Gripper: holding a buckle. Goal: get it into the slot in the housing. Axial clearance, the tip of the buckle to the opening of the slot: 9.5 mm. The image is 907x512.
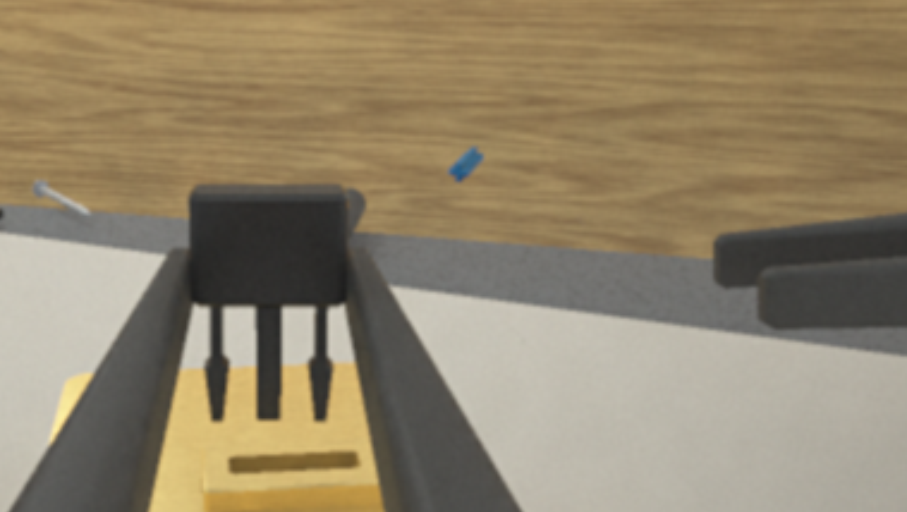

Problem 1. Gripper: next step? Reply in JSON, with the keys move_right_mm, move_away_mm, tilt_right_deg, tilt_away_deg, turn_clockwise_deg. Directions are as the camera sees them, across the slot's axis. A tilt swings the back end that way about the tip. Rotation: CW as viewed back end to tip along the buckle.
{"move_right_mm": 4.6, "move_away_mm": 0.2, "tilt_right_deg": 0, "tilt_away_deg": 0, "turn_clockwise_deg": -5}
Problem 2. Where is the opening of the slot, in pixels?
[294, 462]
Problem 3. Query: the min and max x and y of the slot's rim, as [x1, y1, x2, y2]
[227, 450, 362, 474]
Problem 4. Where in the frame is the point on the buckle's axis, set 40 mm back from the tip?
[268, 202]
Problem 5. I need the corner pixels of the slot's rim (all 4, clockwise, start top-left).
[227, 456], [356, 450], [362, 467], [228, 474]
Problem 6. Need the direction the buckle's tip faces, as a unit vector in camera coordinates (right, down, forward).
[0.00, 0.97, 0.24]
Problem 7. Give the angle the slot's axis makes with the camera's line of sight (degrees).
58°
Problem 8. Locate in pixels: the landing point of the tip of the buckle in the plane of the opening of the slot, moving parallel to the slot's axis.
[268, 462]
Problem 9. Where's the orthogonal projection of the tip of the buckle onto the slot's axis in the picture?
[294, 415]
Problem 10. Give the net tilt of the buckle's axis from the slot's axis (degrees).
0°
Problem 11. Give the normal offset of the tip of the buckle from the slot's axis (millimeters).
4.6 mm
